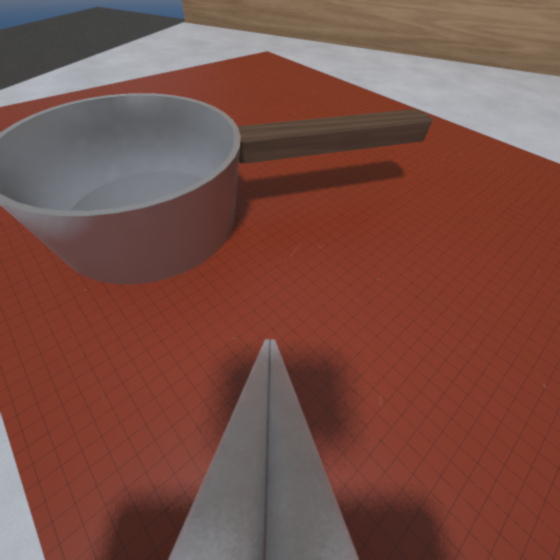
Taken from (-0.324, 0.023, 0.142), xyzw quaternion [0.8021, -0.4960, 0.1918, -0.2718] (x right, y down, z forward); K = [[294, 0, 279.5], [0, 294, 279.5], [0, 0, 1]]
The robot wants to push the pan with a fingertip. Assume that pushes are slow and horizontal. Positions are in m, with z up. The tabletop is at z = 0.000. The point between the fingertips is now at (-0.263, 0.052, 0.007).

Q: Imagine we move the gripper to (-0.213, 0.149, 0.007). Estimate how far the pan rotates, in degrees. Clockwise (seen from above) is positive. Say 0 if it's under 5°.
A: 0
